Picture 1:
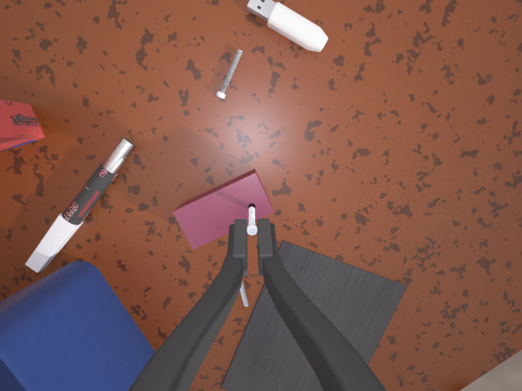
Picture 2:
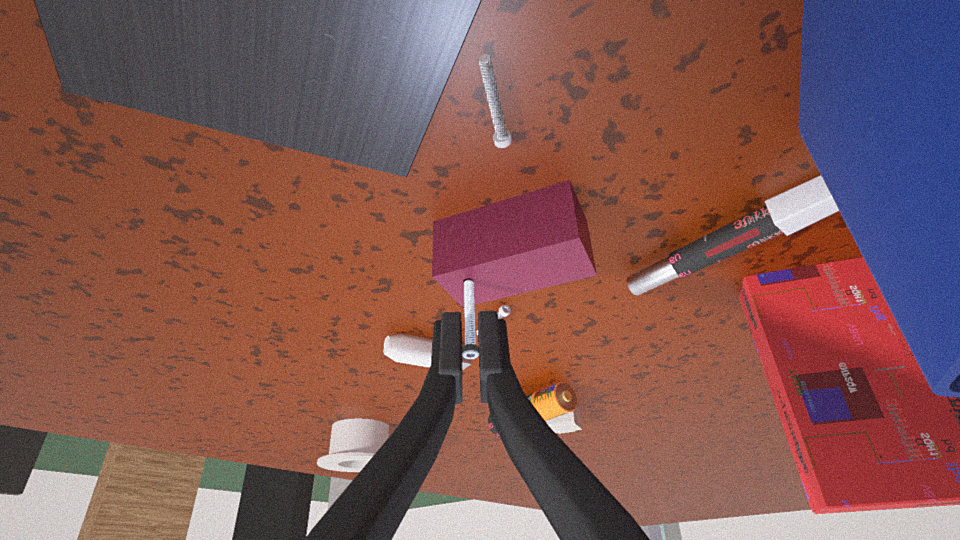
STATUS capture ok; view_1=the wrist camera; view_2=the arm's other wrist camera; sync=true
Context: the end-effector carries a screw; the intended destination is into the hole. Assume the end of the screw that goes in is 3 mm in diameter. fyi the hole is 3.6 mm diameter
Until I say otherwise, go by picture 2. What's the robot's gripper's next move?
Swing the screw's rear end 8.0° farther from the camera, pivoting on its leading end. Move the screw 1.0 mm farther from the camera. Then push it straight in.
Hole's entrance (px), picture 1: (251, 206)
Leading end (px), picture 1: (251, 209)
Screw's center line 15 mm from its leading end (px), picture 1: (251, 221)
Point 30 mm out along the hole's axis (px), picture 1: (252, 222)
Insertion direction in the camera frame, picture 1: [-0.03, -0.18, 0.98]
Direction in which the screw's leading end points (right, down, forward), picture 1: [-0.04, -0.32, 0.95]
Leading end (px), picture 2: (469, 282)
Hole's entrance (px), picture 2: (468, 281)
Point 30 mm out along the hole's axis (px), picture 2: (470, 373)
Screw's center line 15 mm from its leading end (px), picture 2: (469, 323)
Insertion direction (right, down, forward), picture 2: [-0.04, -0.85, 0.52]
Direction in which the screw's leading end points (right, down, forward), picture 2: [-0.04, -0.77, 0.64]
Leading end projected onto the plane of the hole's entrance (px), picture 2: (469, 279)
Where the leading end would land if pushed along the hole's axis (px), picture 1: (251, 208)
